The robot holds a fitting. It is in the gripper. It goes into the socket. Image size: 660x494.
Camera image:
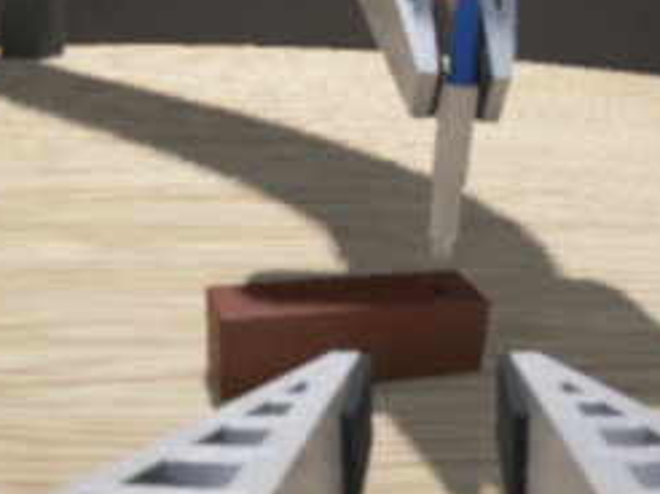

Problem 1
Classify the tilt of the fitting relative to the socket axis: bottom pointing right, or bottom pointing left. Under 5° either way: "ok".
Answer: ok
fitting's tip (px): (440, 253)
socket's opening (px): (437, 289)
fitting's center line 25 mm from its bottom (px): (451, 156)
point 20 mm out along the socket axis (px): (445, 214)
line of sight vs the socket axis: 67°
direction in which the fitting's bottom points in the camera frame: [-0.10, 0.92, 0.39]
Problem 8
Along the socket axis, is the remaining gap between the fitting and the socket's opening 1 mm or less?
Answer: no
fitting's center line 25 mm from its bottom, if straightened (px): (451, 156)
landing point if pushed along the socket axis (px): (437, 289)
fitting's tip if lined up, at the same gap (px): (440, 253)
